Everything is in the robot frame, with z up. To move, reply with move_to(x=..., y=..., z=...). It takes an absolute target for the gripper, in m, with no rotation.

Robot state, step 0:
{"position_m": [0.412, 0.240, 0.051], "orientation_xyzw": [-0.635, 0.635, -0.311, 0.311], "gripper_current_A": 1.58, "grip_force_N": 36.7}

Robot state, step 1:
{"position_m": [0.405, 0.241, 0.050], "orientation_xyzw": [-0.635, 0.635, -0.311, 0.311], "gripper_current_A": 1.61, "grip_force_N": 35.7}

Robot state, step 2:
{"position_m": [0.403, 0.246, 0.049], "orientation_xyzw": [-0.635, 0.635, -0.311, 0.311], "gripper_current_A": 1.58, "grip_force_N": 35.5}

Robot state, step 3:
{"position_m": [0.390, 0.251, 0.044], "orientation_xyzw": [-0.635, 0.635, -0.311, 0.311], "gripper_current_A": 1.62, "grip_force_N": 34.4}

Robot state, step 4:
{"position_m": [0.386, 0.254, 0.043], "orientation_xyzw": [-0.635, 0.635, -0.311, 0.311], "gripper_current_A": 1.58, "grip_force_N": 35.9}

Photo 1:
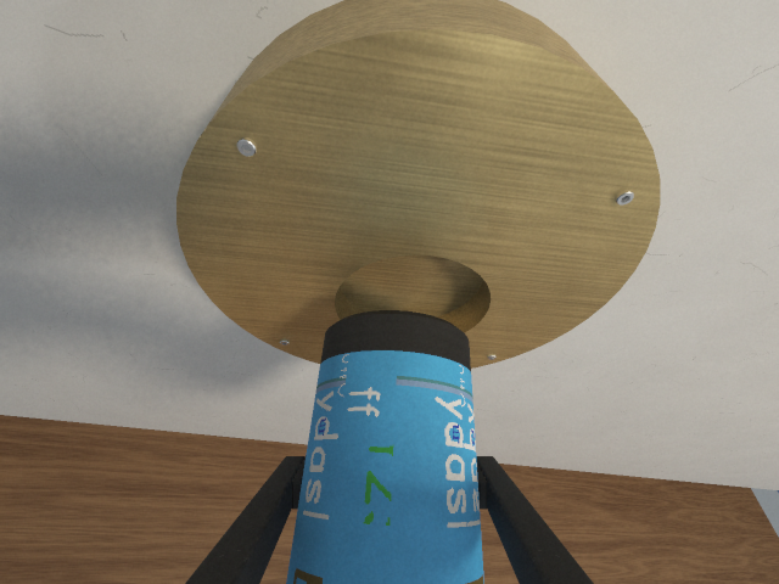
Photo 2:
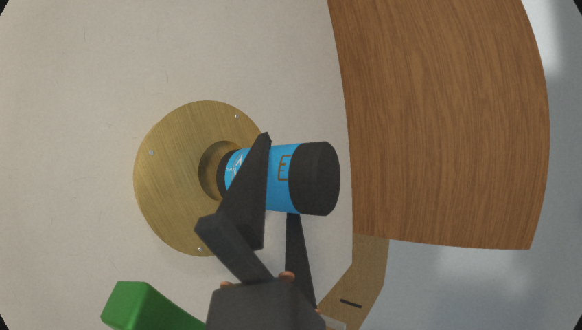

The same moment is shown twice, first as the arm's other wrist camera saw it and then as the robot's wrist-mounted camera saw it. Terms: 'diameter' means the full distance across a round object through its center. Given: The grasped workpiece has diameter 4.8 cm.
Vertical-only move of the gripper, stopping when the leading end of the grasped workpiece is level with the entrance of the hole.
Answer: move_to(x=0.386, y=0.254, z=0.031)
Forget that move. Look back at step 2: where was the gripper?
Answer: [0.403, 0.246, 0.049]
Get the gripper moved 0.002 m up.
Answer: move_to(x=0.386, y=0.254, z=0.045)
